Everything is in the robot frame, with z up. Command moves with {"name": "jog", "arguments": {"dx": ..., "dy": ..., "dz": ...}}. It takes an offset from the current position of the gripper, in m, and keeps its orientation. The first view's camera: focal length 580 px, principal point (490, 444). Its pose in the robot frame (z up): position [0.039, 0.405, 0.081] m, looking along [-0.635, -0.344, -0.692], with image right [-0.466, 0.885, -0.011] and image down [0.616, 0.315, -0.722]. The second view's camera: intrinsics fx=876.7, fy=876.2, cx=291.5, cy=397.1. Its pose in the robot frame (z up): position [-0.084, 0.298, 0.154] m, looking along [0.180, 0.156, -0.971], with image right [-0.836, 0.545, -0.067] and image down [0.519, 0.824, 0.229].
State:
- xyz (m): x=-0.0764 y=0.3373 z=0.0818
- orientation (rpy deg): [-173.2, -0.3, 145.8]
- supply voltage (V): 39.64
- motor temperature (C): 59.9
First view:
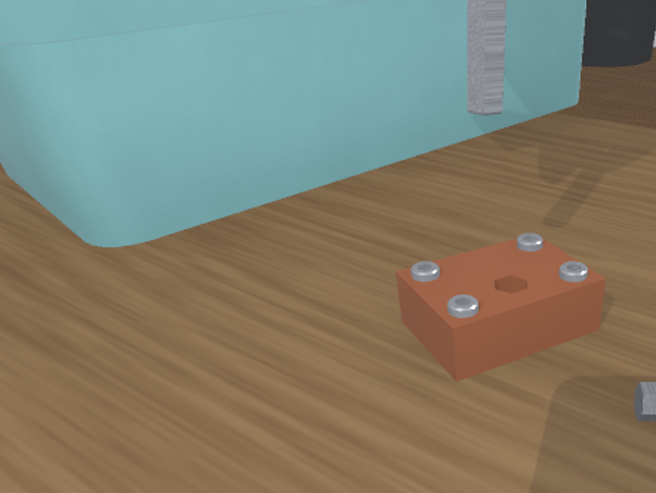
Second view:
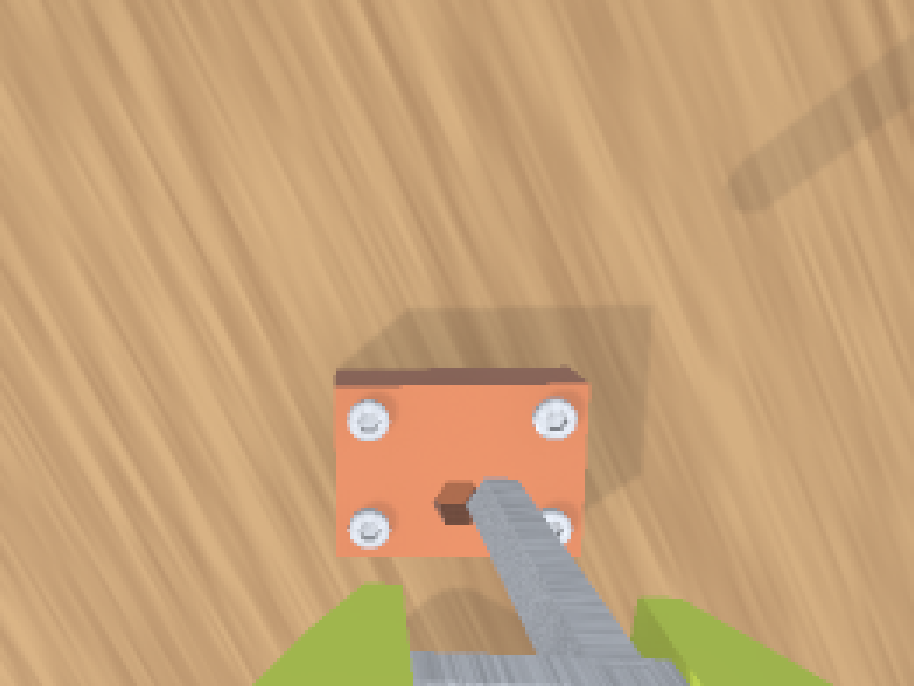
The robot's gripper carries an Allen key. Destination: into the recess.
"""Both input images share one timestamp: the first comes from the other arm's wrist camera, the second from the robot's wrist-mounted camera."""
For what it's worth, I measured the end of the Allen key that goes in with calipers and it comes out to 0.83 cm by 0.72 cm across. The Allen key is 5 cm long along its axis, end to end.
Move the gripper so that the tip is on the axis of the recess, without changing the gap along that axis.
{"name": "jog", "arguments": {"dx": 0.0070, "dy": 0.0099, "dz": 0.0000}}
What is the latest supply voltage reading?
39.64 V
